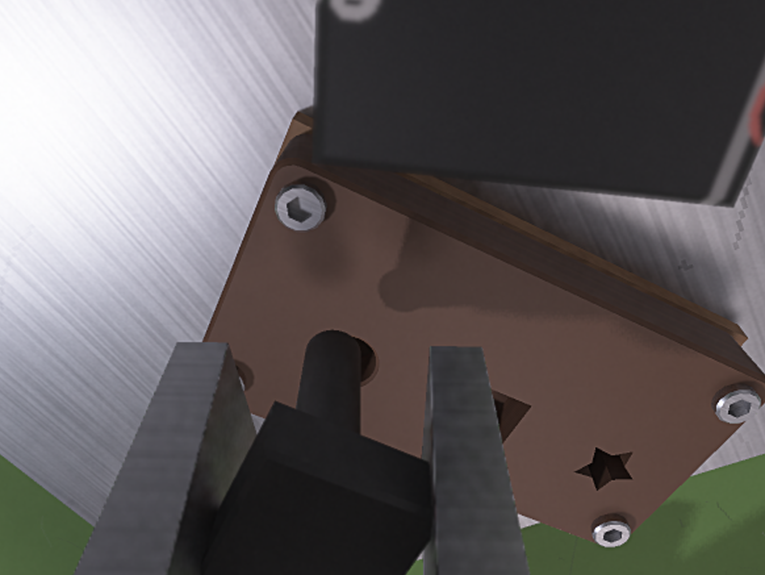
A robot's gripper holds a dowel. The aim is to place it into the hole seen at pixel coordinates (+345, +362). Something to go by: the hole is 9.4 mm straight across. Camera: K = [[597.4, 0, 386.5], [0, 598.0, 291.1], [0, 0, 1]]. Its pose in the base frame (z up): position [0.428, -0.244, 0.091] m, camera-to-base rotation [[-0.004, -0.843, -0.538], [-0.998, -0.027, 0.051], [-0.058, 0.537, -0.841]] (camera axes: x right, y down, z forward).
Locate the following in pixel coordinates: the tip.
x=333, y=354
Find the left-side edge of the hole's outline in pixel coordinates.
x=316, y=358
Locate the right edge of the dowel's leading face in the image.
x=360, y=358
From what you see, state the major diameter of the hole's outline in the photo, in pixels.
60 px
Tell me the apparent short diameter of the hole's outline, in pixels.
49 px
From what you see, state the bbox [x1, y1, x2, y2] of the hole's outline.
[315, 337, 376, 386]
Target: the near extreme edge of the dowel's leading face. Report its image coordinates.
x=336, y=330
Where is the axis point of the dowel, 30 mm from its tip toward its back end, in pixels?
x=318, y=528
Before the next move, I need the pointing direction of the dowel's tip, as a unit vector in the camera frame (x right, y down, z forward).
[-0.04, -0.40, 0.91]
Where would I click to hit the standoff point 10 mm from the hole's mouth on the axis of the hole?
x=339, y=404
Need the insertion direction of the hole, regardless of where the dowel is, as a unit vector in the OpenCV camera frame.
[0.03, -0.48, 0.88]
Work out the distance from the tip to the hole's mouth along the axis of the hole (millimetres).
10.7 mm
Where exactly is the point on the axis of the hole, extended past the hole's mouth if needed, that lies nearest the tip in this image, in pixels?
x=339, y=407
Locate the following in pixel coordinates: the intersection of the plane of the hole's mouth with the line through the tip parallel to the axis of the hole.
x=340, y=312
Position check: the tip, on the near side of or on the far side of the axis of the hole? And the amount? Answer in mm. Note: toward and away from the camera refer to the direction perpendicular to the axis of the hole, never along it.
Near side, 8.8 mm
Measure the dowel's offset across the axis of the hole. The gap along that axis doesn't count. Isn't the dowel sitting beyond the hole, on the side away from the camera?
No
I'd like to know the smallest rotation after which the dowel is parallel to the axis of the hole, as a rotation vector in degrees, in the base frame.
[-4, -5, 0]
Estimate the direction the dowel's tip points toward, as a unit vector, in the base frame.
[-0.15, 0.10, -0.98]
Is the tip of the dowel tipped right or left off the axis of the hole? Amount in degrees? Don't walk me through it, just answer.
Left, 3°
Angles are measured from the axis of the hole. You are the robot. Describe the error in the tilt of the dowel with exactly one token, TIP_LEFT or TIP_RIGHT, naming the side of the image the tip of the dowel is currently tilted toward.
TIP_LEFT
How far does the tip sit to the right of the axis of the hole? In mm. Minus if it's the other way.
-2.0
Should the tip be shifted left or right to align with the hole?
Right
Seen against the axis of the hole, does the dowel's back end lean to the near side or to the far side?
Near side
